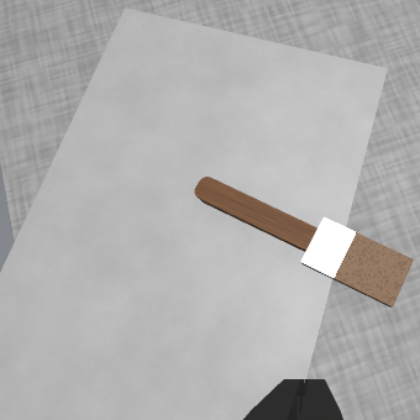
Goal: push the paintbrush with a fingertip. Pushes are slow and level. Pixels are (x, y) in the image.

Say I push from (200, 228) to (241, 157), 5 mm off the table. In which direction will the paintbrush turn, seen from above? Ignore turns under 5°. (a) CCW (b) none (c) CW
c
